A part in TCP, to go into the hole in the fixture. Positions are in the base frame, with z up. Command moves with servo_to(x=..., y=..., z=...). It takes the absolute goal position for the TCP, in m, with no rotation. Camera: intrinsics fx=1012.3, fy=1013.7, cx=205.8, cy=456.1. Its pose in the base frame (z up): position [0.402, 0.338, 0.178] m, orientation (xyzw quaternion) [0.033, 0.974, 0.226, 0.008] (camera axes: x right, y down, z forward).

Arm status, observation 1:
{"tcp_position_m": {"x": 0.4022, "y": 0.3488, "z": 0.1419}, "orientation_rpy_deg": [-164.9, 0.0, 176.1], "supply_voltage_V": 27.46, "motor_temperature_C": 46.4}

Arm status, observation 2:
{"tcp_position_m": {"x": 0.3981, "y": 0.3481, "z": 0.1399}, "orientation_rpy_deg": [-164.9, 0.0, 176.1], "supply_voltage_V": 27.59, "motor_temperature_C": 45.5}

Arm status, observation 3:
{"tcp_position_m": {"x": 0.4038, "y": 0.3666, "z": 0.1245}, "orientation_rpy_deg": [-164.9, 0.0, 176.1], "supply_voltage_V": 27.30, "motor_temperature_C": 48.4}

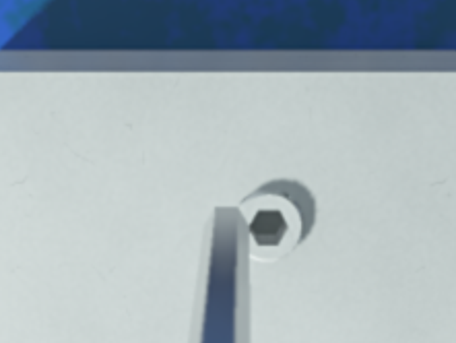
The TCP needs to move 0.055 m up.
servo_to(x=0.4038, y=0.3666, z=0.1795)
